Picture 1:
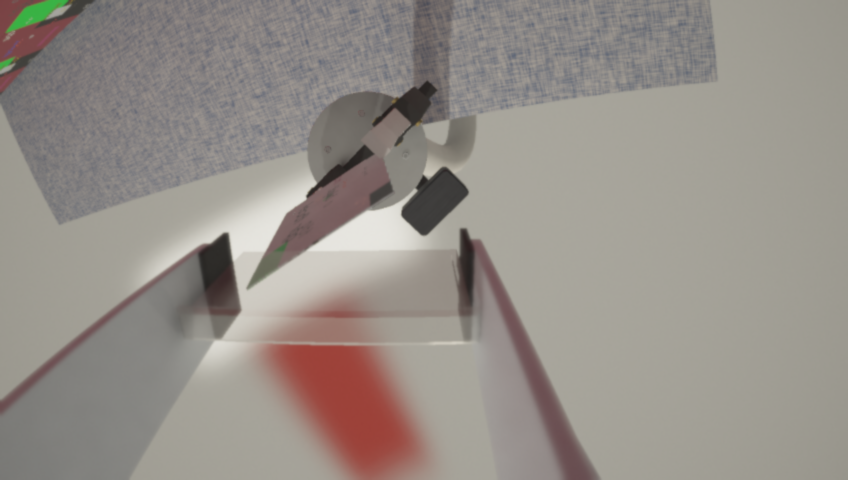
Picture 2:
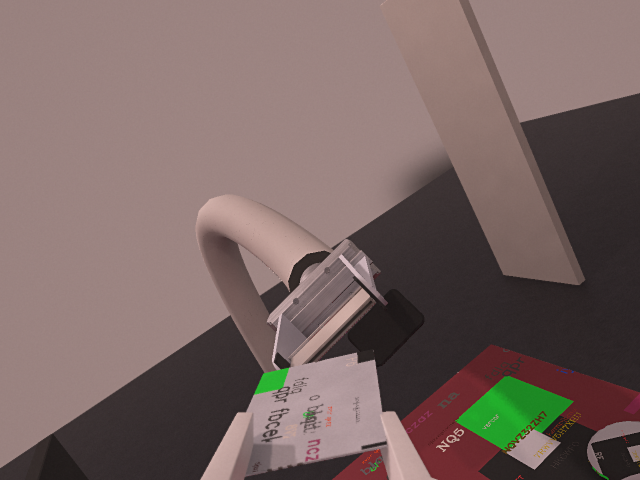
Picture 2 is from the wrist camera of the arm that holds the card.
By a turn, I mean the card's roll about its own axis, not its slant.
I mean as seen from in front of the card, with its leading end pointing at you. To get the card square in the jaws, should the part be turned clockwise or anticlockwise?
anticlockwise

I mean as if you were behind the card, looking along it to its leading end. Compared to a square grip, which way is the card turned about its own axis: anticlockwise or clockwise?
anticlockwise
